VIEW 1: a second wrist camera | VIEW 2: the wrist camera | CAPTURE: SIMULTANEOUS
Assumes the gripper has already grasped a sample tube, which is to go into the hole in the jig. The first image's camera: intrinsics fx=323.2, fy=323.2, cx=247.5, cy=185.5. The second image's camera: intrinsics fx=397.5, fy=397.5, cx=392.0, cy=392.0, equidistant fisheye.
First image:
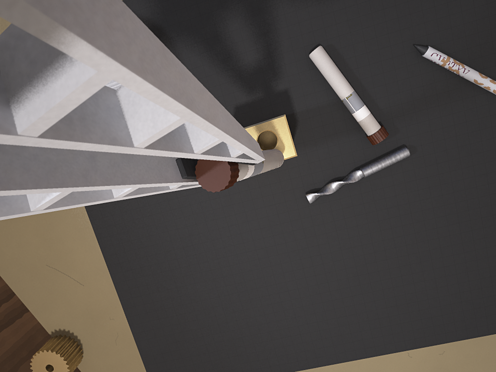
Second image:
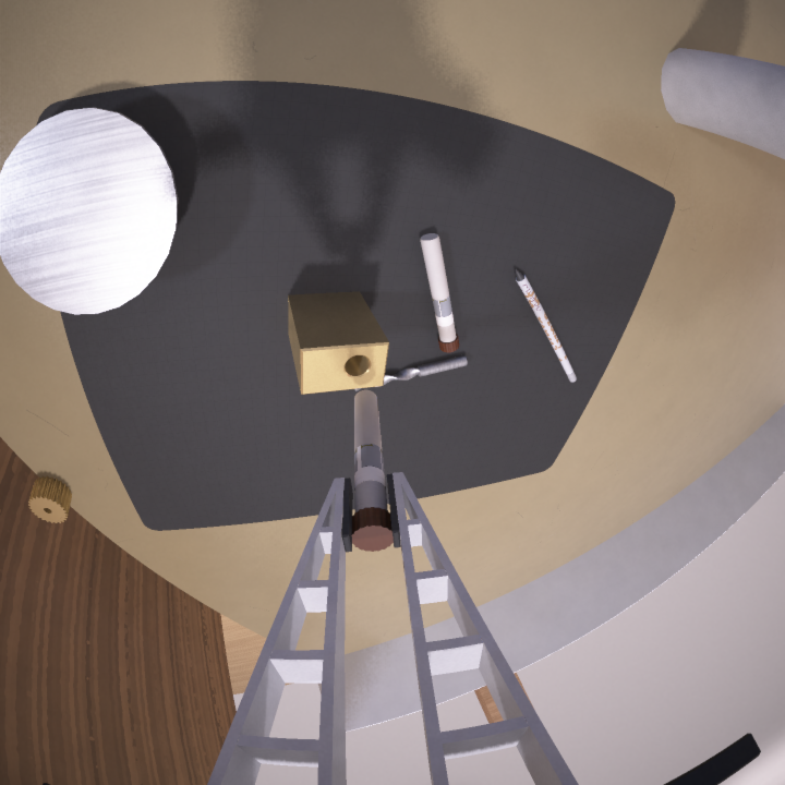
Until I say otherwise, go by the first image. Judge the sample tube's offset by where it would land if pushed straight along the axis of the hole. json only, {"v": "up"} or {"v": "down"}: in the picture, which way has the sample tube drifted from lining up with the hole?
{"v": "down"}
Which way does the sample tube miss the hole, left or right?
right
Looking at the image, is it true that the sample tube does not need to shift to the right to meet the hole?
Yes
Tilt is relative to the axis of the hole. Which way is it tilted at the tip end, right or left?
right
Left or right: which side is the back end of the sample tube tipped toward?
Left
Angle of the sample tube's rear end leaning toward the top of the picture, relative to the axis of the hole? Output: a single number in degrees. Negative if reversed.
2
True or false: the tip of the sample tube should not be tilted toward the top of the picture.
False
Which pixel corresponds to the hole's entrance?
[267, 141]
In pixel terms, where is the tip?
[275, 158]
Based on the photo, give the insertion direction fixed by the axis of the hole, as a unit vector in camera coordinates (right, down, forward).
[0.07, -0.19, 0.98]
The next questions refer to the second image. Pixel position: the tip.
[365, 398]
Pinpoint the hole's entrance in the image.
[357, 366]
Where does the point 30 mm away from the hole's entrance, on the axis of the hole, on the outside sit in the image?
[375, 407]
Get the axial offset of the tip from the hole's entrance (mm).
12 mm
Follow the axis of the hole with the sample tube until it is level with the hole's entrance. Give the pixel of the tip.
[359, 383]
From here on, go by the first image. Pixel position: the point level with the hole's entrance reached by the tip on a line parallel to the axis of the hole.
[274, 156]
